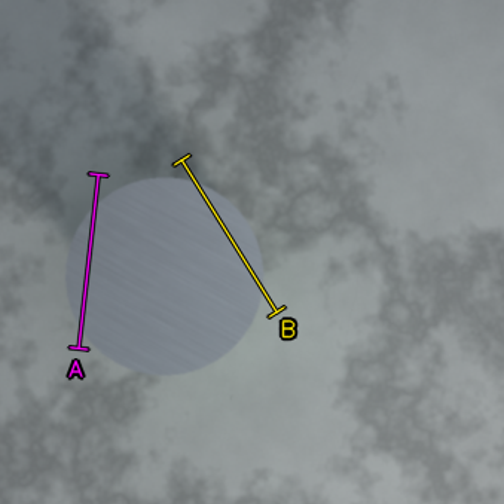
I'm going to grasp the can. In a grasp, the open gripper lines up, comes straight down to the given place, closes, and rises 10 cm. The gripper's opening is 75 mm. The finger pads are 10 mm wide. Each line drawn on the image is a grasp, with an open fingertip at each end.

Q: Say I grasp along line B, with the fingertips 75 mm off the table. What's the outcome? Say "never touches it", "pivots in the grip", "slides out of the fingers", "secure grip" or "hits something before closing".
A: slides out of the fingers
